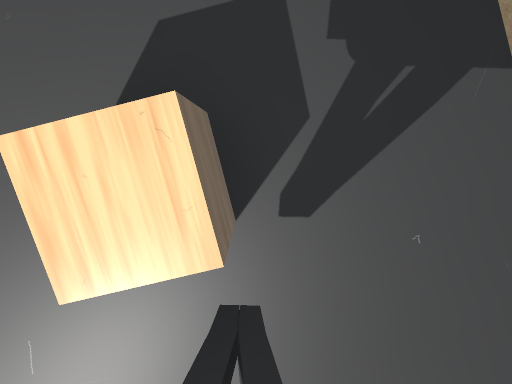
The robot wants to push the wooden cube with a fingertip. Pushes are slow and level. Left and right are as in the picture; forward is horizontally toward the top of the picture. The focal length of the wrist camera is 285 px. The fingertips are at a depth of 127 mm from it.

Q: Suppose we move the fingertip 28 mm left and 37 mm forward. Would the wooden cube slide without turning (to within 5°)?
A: Yes
